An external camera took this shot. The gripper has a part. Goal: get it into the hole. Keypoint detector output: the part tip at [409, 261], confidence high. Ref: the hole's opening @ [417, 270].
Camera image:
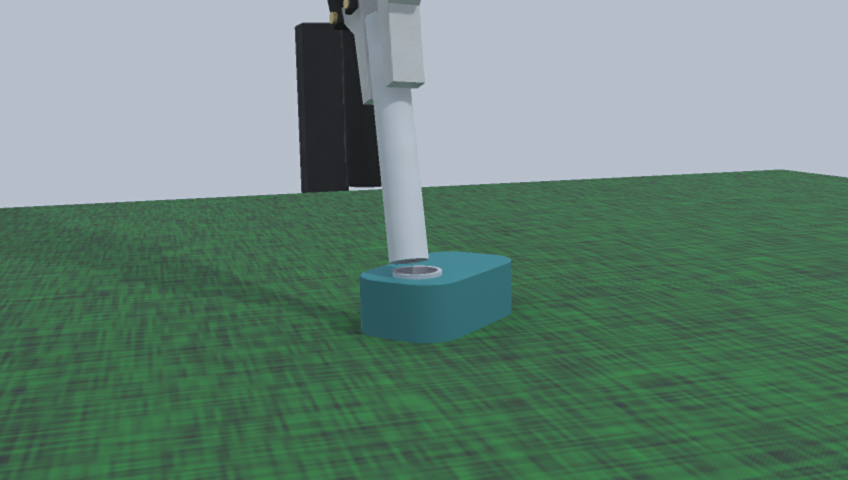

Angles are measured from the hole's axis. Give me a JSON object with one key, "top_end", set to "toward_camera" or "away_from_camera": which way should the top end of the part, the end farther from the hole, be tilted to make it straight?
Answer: {"top_end": "toward_camera"}
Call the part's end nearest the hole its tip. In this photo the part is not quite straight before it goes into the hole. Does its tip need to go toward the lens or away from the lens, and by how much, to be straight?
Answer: Away from the lens, 17°
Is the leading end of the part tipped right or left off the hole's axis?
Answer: right
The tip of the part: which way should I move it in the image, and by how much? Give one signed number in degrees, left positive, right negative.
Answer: 5°
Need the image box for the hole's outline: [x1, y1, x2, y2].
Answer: [396, 266, 437, 274]
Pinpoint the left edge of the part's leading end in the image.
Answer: [389, 263]
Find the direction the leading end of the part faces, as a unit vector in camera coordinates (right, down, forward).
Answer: [0.10, 0.98, -0.14]
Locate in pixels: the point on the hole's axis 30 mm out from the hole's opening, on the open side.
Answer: [415, 184]
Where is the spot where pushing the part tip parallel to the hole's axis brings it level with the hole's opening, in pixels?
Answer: [409, 270]
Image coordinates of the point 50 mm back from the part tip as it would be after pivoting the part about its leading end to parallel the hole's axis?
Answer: [405, 116]
